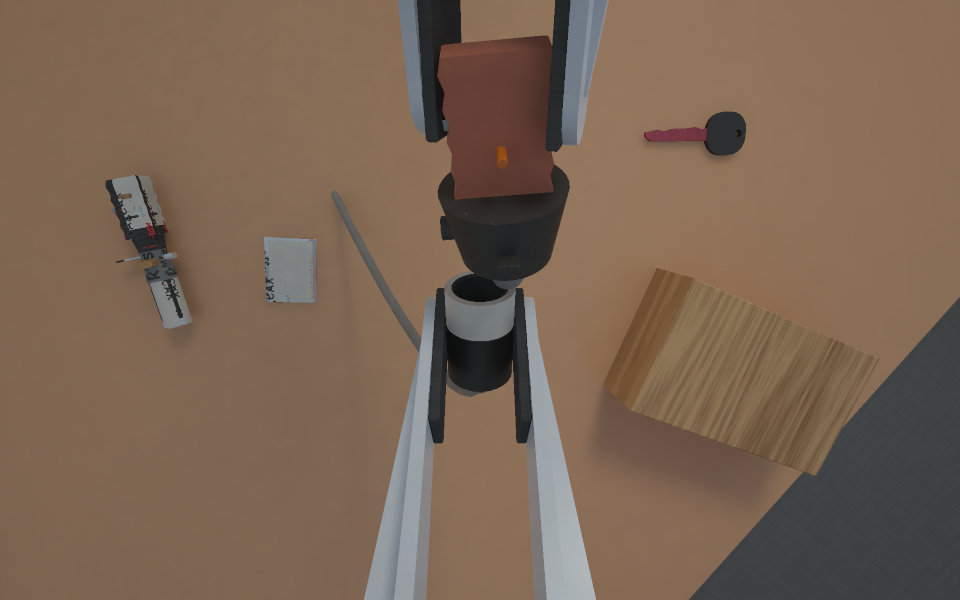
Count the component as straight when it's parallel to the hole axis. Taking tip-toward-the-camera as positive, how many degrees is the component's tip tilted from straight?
-13 degrees

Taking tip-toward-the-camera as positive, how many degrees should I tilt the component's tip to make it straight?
13 degrees

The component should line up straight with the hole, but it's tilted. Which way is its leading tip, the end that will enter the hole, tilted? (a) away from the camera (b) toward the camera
a

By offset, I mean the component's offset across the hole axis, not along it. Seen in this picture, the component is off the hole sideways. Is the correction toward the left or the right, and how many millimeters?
Toward the left, 6.9 mm

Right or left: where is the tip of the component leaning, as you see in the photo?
right

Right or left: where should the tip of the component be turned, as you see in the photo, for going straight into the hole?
left

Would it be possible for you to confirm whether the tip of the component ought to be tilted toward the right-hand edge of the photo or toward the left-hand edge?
It ought to be tilted toward the left-hand edge.
